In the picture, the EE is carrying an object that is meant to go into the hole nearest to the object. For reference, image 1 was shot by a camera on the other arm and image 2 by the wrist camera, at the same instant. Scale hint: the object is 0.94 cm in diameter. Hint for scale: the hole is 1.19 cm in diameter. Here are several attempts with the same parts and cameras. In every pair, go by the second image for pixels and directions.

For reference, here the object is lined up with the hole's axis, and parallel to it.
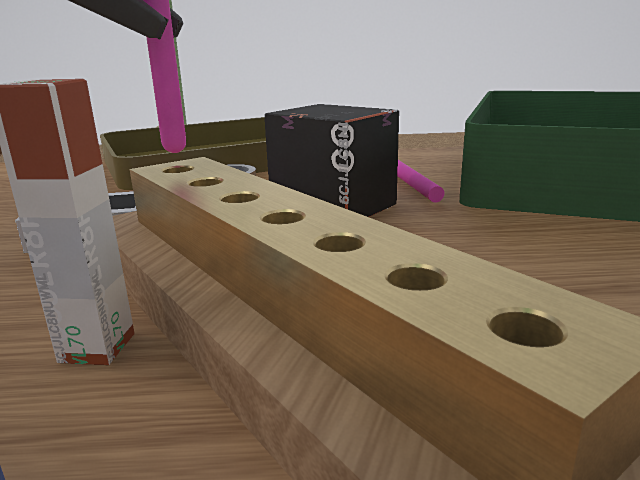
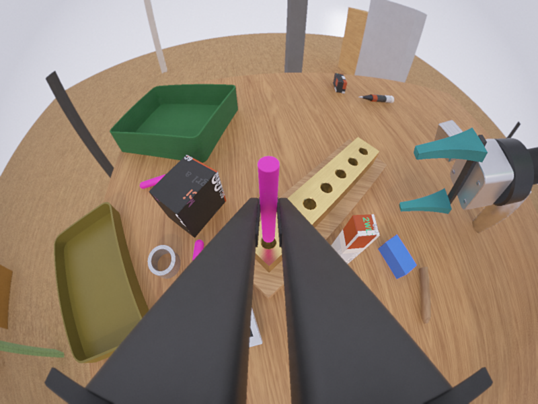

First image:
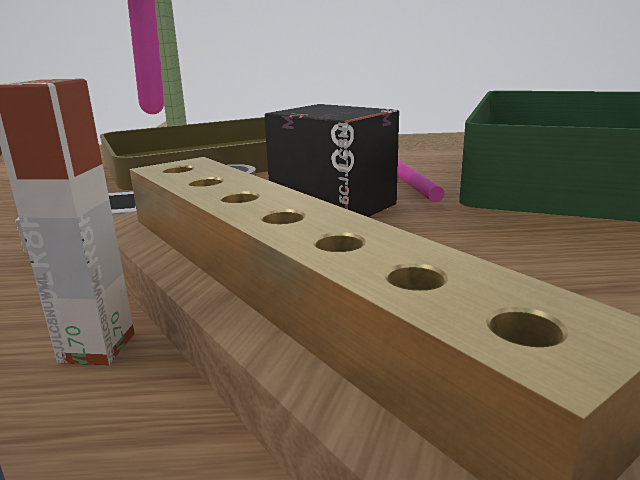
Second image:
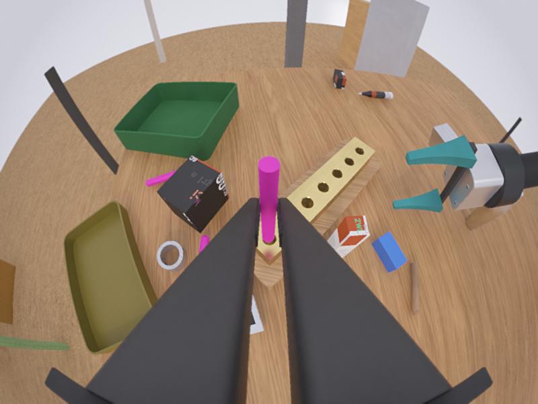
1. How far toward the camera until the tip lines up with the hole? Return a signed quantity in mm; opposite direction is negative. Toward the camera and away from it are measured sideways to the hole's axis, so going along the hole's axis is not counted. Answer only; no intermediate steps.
-7.5
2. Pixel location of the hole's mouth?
[269, 238]

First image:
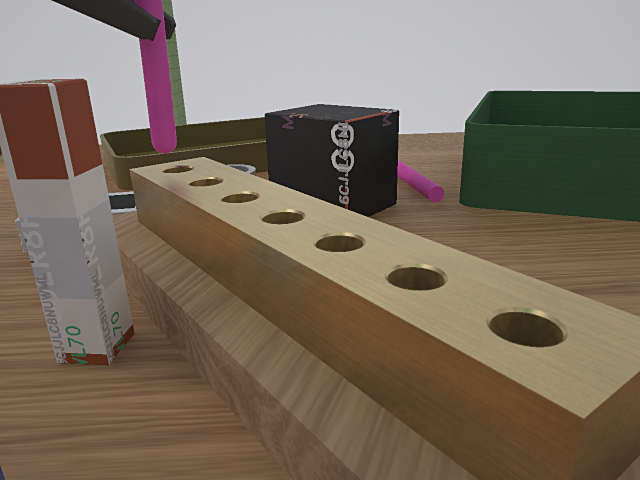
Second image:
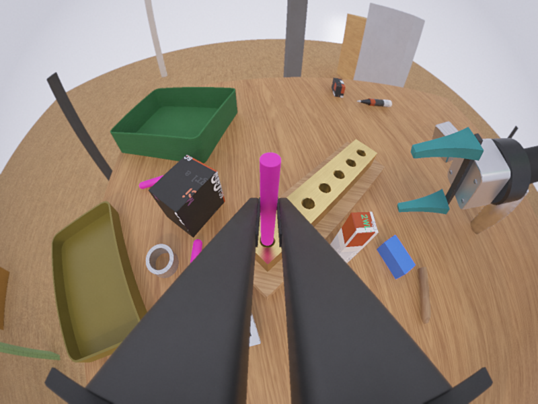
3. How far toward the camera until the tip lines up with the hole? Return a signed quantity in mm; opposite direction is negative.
-4.1
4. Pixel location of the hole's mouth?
[267, 240]

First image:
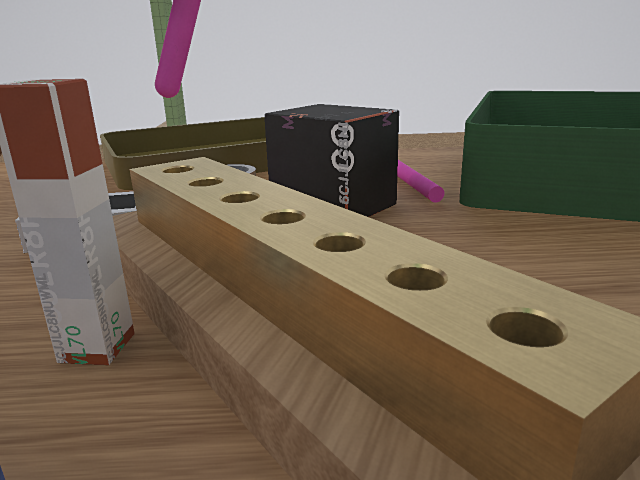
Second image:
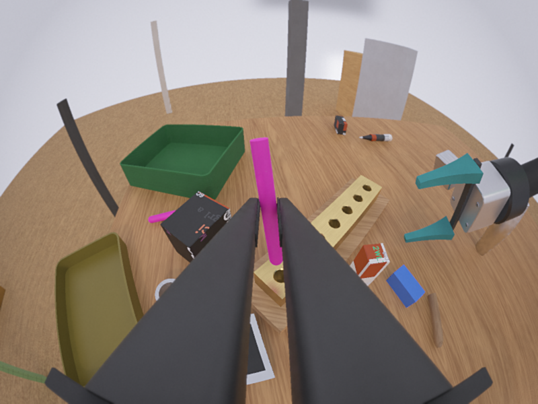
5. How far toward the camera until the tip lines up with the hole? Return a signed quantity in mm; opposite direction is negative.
-3.7
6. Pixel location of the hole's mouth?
[281, 275]

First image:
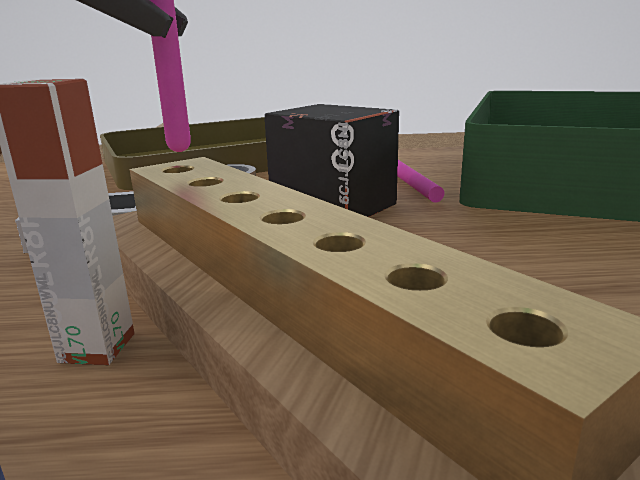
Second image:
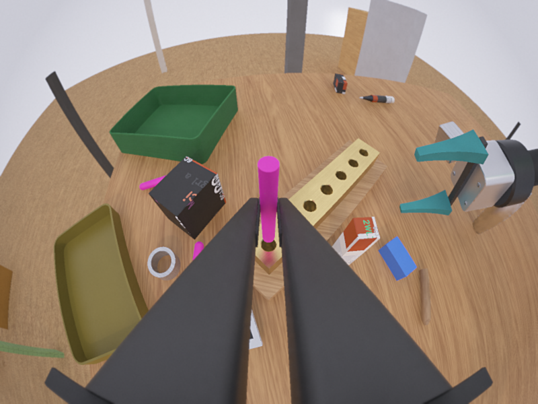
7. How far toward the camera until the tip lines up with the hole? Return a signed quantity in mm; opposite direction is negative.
1.8
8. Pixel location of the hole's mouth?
[268, 244]

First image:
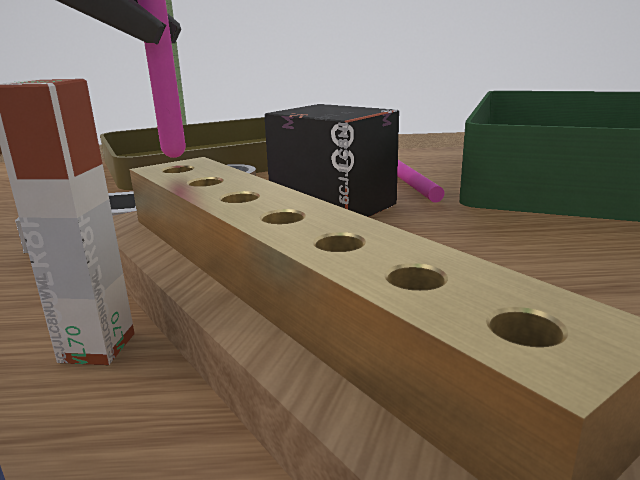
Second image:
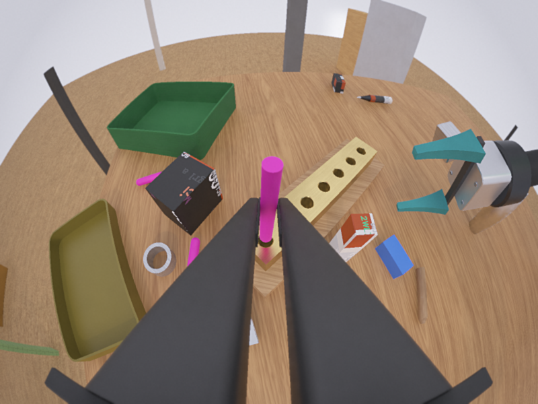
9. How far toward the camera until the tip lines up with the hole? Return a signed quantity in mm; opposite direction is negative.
-0.5
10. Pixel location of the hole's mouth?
[265, 240]
